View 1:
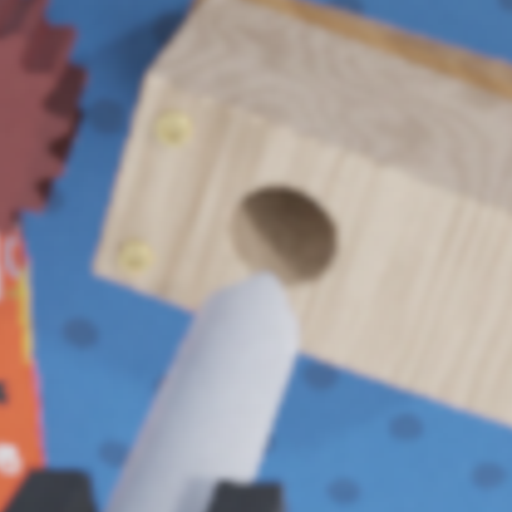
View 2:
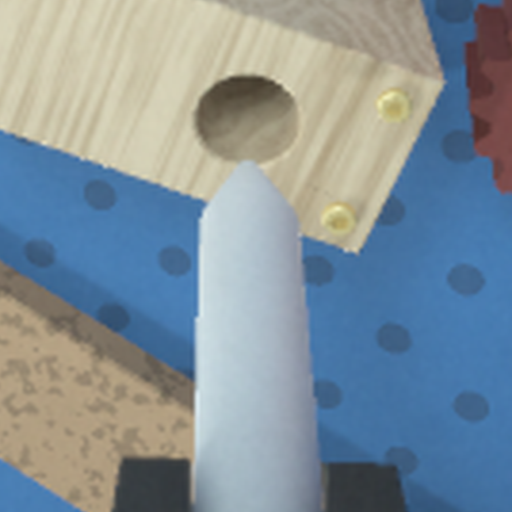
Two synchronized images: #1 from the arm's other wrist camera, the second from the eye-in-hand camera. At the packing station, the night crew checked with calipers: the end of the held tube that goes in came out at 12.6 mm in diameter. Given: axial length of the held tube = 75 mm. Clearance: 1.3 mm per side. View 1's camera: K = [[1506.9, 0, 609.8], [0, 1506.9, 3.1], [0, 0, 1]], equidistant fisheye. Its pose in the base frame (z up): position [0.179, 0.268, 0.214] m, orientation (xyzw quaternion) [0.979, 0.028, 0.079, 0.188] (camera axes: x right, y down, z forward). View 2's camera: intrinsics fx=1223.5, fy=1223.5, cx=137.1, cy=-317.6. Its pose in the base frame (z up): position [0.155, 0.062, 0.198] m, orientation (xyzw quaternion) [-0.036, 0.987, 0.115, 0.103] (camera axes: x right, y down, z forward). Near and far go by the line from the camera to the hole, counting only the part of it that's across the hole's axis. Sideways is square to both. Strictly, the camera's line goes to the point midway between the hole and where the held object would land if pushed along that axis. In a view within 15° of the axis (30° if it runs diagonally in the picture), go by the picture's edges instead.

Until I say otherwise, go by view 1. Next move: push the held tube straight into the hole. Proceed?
Yes. It's lined up and straight, so slide it straight in.
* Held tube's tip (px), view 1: [266, 283]
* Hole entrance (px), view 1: [281, 237]
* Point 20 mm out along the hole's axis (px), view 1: [249, 312]
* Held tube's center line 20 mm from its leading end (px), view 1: [231, 368]
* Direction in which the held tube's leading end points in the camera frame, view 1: [0.00, -0.32, 0.95]
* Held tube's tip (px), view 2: [248, 169]
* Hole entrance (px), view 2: [248, 122]
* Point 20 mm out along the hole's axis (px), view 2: [251, 218]
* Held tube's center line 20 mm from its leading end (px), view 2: [251, 279]
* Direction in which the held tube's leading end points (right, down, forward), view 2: [0.07, -0.27, 0.96]
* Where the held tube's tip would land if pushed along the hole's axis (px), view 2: [246, 117]
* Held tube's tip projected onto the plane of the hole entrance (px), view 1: [283, 242]
